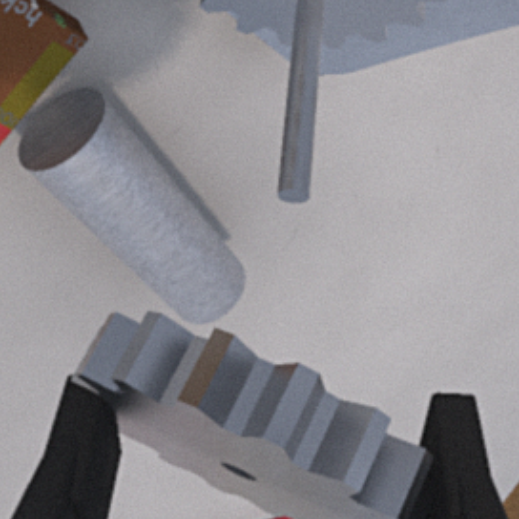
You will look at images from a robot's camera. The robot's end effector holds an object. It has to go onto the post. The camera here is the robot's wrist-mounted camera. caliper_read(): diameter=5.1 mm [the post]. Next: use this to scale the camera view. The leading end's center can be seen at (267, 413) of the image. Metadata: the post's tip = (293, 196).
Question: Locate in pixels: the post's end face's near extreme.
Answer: (294, 189)
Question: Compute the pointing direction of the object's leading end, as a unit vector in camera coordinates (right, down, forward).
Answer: [0.42, -0.86, 0.28]
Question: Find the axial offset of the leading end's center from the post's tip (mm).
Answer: 35.3 mm
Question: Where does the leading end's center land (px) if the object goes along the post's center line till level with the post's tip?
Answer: (287, 186)
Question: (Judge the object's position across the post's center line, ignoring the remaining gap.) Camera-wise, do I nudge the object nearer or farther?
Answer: farther
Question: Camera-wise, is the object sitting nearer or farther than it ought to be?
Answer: nearer
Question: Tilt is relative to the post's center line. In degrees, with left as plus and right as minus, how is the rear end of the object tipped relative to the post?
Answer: +20°
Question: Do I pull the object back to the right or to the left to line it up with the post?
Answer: right
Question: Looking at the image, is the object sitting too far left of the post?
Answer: Yes
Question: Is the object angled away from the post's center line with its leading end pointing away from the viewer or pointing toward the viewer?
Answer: away
